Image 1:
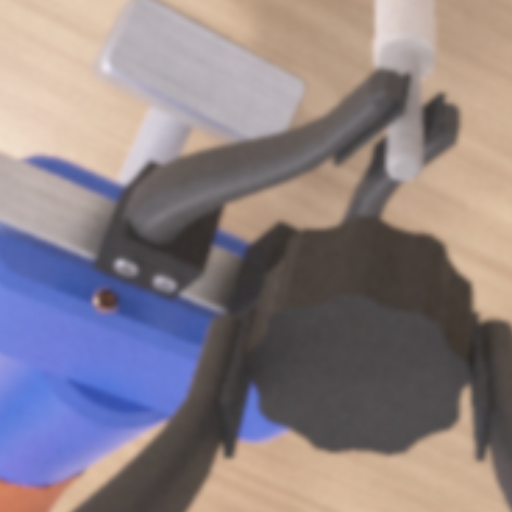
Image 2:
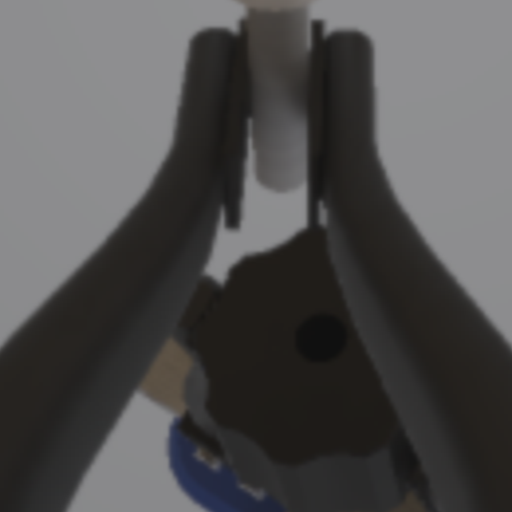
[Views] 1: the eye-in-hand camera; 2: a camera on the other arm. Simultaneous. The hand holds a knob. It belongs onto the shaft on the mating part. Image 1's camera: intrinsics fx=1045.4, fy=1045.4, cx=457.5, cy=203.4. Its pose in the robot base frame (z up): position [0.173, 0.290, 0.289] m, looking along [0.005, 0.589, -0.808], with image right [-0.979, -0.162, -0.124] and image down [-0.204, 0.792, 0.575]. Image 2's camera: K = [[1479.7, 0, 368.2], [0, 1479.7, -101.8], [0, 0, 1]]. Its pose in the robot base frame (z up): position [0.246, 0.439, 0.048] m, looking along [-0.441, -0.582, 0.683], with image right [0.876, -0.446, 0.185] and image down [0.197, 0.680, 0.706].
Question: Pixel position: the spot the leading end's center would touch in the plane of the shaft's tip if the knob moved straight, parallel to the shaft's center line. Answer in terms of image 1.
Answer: (374, 170)
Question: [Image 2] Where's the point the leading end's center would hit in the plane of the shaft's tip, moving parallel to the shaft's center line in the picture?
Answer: (321, 196)
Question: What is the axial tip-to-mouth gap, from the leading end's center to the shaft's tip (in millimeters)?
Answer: 25.1
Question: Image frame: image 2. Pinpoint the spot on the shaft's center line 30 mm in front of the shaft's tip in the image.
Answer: (287, 340)
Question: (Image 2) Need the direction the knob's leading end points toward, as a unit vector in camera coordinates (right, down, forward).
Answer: [-0.11, -0.69, -0.72]
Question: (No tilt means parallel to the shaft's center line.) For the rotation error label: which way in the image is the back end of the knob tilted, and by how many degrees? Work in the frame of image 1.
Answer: Left, 4.6°
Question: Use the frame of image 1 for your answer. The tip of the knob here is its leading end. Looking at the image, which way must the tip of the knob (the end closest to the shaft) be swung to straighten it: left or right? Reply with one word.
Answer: left
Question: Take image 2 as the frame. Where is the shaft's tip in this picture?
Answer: (282, 173)
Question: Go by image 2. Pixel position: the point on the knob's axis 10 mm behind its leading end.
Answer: (333, 380)
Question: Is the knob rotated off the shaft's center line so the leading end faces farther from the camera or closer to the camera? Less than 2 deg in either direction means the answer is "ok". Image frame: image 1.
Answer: Farther
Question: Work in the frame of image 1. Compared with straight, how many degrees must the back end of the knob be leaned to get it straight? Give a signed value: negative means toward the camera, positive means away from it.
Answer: +6.8°
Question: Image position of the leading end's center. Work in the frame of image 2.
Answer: (321, 337)
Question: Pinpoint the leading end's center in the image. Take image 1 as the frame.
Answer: (370, 297)
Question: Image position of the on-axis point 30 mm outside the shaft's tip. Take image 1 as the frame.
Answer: (404, 326)
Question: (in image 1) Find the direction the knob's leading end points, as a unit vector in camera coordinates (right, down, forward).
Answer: [0.04, -0.59, 0.81]
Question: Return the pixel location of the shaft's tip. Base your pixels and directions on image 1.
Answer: (405, 170)
